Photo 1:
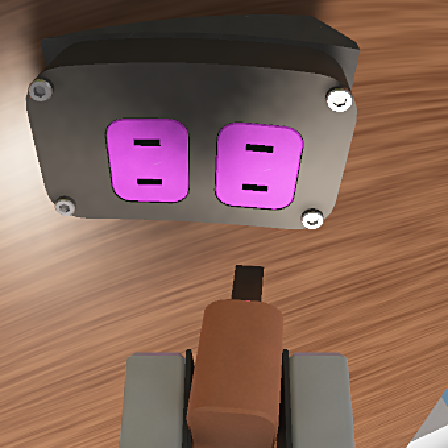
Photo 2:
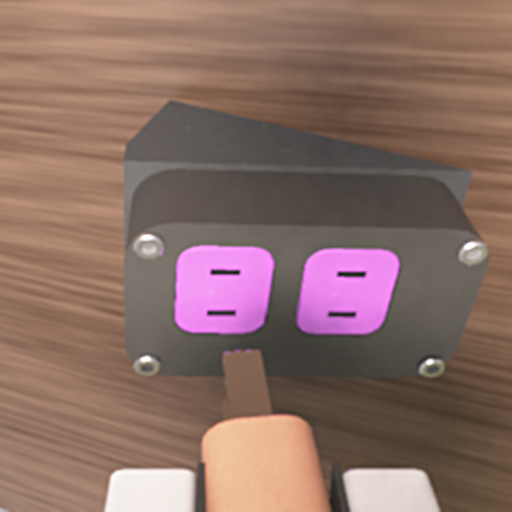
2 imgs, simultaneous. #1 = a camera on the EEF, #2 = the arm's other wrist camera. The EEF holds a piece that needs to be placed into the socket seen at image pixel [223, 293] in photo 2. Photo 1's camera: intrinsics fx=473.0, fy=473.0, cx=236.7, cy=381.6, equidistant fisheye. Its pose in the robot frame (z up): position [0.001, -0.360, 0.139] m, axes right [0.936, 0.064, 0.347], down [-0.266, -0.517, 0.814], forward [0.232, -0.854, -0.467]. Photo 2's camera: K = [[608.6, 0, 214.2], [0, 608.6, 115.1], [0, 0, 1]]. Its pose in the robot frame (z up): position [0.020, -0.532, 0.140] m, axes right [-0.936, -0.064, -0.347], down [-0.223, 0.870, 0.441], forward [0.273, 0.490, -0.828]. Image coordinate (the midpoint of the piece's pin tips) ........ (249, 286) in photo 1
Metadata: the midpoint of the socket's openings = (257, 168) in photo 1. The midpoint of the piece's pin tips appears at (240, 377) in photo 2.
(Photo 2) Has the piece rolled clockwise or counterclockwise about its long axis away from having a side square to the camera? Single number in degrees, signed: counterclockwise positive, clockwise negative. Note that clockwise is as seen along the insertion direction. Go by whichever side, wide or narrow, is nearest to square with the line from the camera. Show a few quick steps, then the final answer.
Across its leading end, its midline runs from (222, 378) to (258, 375)
Square to the camera, that would run from (222, 380) to (258, 374)
So it's rolled about 7° clockwise
Answer: -7

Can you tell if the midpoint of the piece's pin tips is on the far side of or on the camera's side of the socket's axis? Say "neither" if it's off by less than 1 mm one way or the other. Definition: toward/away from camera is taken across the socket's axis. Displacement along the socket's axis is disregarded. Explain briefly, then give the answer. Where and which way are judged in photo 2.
Photo 2: leading end at (240, 377), socket at (223, 293)
Photo 1: leading end at (249, 286), socket at (257, 168)
Let g be the gap along the axis, d the offset away from photo 2's camera, and s the offset to the right in photo 2
s ≈ 1.9 mm
In photo 2 it looks 14.2 mm out along the axis: 0.72 g + 0.7 d - 0.01 s = 14.2
In photo 1 it looks 27.3 mm out along the axis: 0.54 g - 0.84 d + 0.05 s = 27.3
Solving: g = 31.5 mm, d = -12.1 mm
Answer: camera's side

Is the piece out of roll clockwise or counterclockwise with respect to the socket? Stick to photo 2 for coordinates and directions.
counterclockwise

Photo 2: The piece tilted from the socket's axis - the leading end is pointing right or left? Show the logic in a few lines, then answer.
Leading end at (240, 377)
20 mm back along its center line: (257, 496)
If it were straight, that would be at (251, 496)
The difference has a component of 6.7 px right
At about 6.9 px/mm, that's 6.7 / 6.9 = 1.0 mm
Its back end leans asin(1.0 / 20) = 3° that way, so its leading end points left
Answer: left

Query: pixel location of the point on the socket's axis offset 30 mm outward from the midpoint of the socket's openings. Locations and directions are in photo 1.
(255, 243)

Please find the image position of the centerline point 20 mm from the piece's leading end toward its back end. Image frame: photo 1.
(241, 356)

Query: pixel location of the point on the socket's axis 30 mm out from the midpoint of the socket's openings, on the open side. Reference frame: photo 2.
(232, 413)

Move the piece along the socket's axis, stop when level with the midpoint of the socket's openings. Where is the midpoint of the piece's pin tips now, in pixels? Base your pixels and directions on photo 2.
(228, 252)

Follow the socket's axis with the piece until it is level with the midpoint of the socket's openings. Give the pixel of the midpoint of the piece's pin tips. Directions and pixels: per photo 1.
(252, 204)

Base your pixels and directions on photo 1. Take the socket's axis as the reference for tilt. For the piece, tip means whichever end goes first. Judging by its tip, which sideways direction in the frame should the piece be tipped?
Left

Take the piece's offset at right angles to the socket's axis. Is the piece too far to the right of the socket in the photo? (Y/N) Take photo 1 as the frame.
N
